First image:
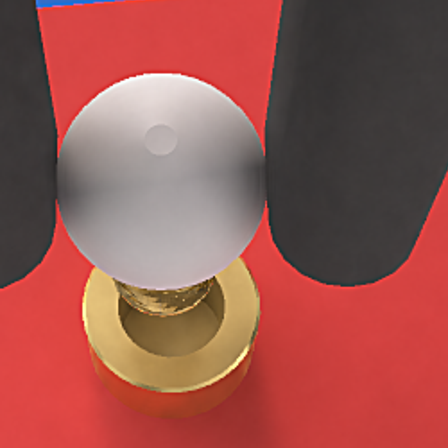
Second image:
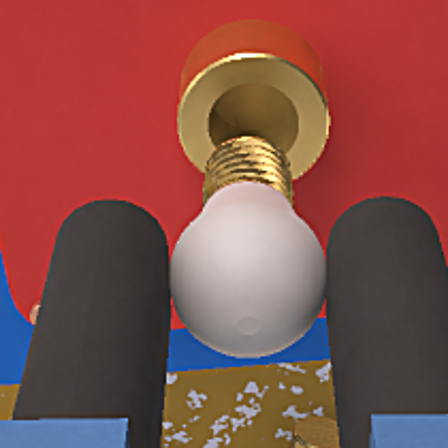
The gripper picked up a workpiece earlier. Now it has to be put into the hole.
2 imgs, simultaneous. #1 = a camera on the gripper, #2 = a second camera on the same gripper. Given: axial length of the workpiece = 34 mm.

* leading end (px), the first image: (163, 266)
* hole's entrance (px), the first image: (171, 305)
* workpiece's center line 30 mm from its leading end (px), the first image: (161, 159)
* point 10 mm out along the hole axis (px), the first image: (171, 276)
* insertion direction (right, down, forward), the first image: [0.01, 0.27, 0.96]
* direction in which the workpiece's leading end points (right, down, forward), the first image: [0.01, 0.20, 0.98]
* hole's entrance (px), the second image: (253, 125)
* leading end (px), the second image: (247, 172)
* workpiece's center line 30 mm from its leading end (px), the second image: (248, 304)
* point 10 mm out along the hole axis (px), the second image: (254, 157)
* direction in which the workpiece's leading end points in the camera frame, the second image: [-0.02, -0.60, 0.80]
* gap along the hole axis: 13.9 mm
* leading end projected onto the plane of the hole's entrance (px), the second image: (247, 127)
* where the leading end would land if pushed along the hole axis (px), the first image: (164, 308)
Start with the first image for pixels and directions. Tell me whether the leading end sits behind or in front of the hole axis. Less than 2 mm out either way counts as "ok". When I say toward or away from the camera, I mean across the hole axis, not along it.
ok
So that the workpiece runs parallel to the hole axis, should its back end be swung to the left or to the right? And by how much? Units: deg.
0°
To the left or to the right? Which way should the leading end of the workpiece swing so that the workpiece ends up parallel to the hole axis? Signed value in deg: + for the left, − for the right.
0
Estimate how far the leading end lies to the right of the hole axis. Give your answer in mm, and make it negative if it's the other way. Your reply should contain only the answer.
-0.9
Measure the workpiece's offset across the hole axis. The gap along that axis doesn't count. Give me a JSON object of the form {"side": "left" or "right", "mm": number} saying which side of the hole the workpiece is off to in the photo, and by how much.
{"side": "left", "mm": 0.9}
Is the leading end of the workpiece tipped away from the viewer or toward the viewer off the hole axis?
away
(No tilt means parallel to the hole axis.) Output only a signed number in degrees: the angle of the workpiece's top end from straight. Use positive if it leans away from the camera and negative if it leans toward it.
-4
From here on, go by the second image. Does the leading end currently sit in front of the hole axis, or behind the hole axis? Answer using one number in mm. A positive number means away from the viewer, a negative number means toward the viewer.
0.4
